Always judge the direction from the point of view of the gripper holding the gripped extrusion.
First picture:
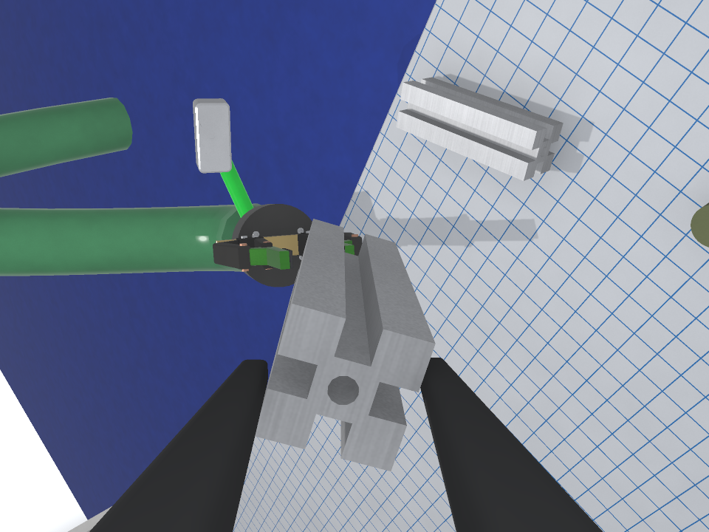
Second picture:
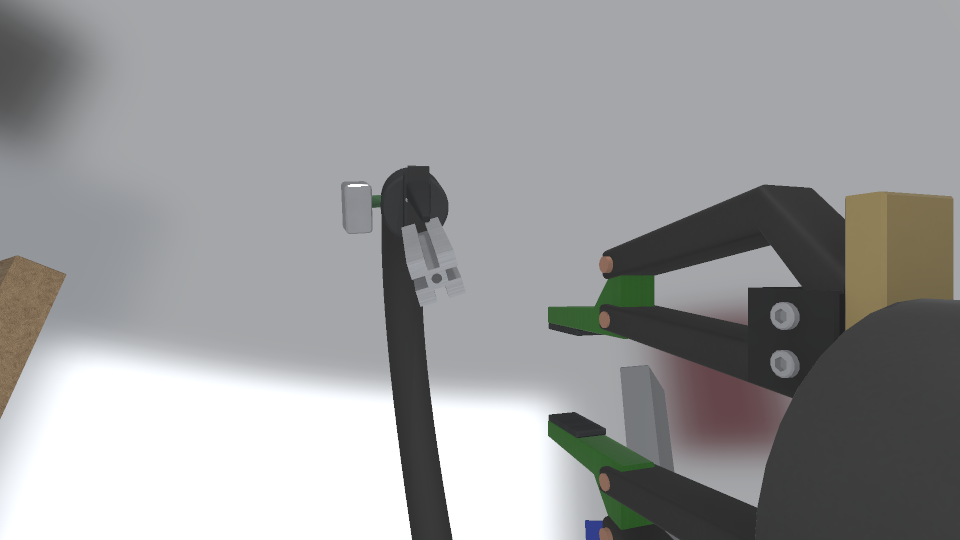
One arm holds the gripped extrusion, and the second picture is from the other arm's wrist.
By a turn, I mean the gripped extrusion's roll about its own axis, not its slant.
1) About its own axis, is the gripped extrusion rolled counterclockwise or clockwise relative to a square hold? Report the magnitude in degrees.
Clockwise, 17 degrees

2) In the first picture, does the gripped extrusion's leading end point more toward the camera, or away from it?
Away

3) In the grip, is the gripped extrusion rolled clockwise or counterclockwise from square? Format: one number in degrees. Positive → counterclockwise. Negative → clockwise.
-17
